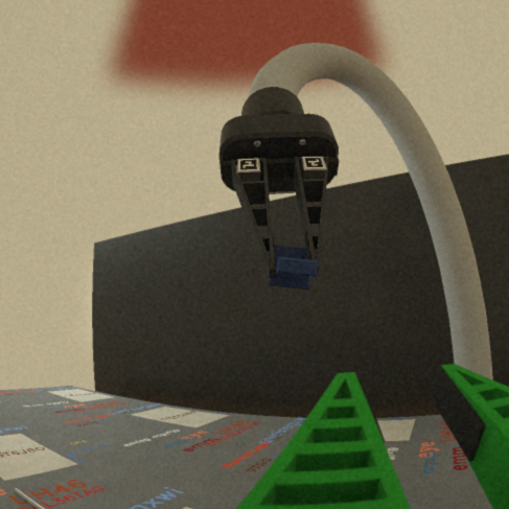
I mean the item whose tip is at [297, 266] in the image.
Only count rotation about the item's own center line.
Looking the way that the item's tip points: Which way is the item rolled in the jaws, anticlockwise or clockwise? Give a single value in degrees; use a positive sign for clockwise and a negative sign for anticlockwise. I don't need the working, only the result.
-9
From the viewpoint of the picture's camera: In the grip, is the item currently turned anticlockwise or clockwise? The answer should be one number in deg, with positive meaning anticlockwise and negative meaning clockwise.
-9
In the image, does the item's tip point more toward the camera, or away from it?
toward
